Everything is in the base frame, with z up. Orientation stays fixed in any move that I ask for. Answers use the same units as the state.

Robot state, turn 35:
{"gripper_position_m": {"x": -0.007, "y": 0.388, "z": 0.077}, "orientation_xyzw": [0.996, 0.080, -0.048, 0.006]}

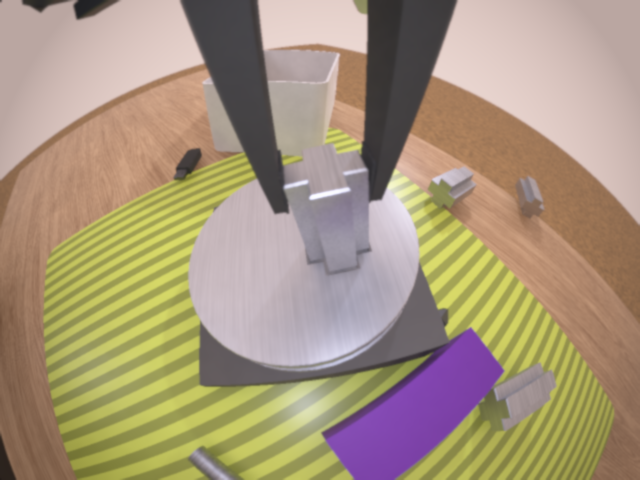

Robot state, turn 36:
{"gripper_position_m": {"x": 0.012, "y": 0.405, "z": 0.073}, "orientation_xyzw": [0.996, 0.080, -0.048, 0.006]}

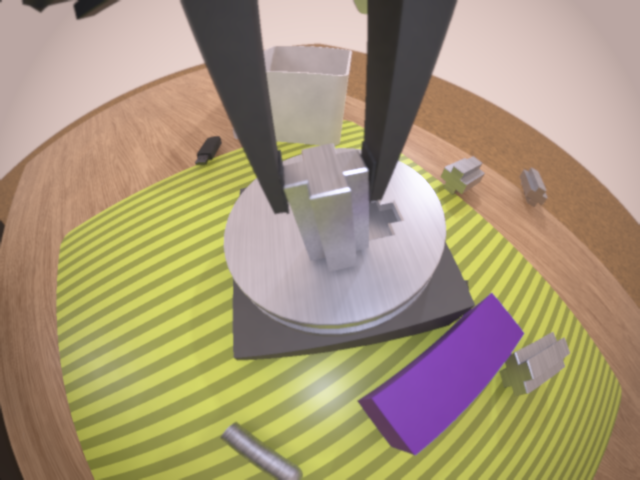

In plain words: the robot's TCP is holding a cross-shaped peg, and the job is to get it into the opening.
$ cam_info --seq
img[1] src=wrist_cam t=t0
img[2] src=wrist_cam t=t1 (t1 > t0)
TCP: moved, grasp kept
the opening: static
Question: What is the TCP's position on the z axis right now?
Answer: 0.073 m
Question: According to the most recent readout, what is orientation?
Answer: [0.996, 0.080, -0.048, 0.006]
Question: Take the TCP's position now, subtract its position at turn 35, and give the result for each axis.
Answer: {"x": 0.019, "y": 0.017, "z": -0.004}
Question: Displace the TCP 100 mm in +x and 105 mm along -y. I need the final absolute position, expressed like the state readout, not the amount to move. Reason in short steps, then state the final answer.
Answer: Now at {"x": 0.012, "y": 0.405, "z": 0.073}
Move by {"x": 0.100, "y": -0.105, "z": 0.000}
x: 0.012 + 0.100 = 0.112
y: 0.405 - 0.105 = 0.300
z: 0.073 + 0.000 = 0.073
So: {"x": 0.112, "y": 0.300, "z": 0.073}
